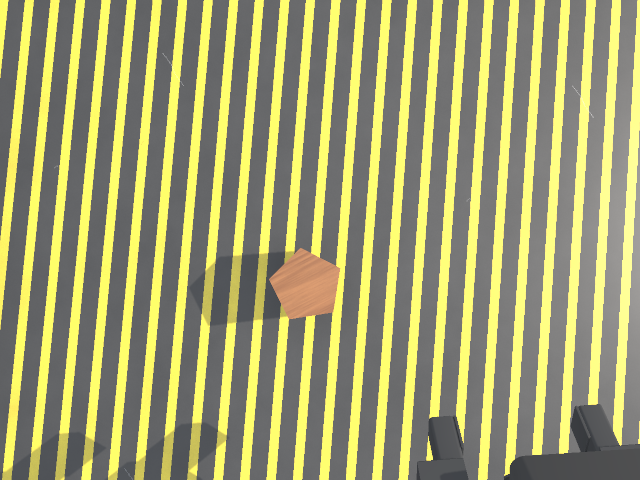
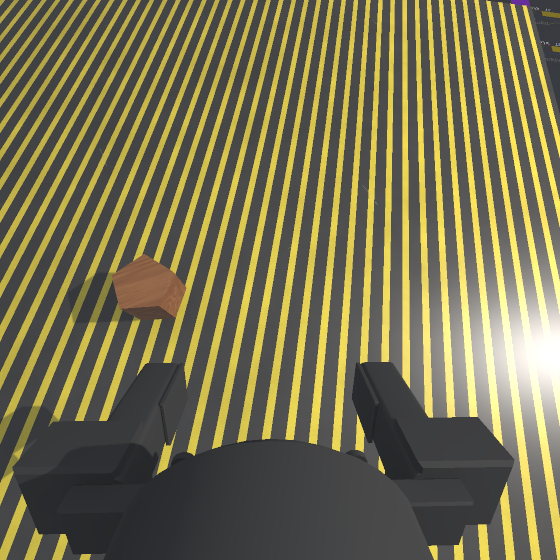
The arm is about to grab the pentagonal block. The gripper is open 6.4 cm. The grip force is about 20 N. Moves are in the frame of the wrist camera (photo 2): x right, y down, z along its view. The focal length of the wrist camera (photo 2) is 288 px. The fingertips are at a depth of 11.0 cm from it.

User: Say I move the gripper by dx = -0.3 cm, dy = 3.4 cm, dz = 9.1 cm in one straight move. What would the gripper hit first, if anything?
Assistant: Nothing

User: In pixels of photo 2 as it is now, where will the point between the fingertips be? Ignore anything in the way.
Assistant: (270, 383)
